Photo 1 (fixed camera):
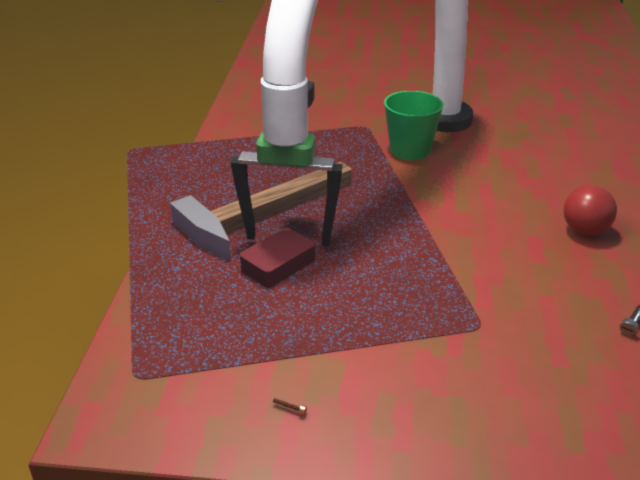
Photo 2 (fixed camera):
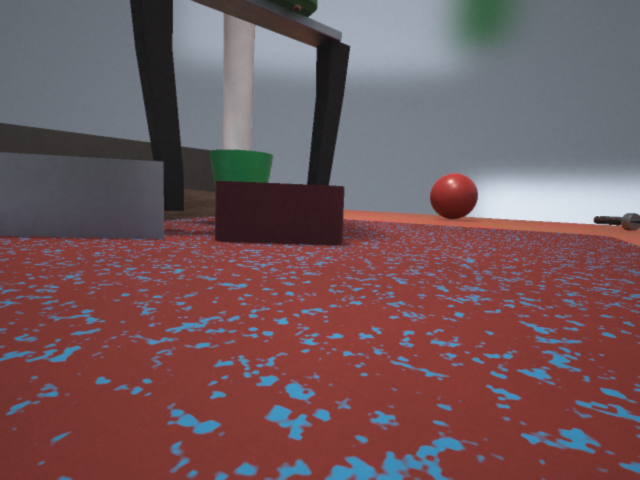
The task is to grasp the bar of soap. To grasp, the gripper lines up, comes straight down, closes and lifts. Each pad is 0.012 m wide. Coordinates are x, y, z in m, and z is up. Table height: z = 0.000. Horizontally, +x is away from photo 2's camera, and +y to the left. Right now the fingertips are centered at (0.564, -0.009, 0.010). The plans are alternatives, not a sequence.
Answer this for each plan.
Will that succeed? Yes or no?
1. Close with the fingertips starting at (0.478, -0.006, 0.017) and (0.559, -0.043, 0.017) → No
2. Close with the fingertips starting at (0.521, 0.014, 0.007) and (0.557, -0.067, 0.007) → Yes
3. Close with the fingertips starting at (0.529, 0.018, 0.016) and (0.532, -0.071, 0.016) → Yes
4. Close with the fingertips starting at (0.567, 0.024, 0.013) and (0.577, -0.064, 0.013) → No
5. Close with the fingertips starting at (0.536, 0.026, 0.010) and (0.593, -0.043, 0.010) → No
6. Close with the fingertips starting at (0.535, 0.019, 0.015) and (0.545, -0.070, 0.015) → Yes
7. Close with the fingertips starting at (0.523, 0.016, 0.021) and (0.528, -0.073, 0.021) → Yes
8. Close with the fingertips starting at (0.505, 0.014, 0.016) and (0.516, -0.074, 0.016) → Yes
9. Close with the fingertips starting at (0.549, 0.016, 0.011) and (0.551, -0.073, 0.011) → Yes
